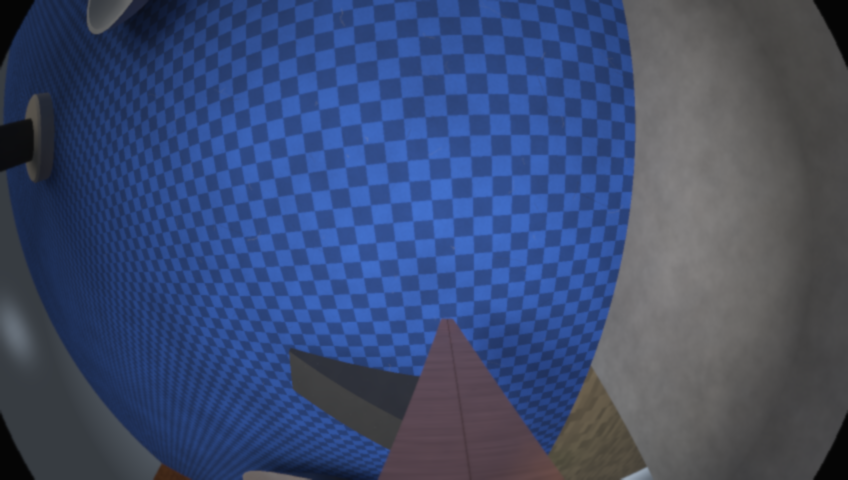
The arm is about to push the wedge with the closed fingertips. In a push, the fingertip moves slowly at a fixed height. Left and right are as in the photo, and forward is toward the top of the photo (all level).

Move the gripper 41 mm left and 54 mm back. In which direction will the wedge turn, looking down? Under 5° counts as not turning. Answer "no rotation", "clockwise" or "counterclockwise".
counterclockwise
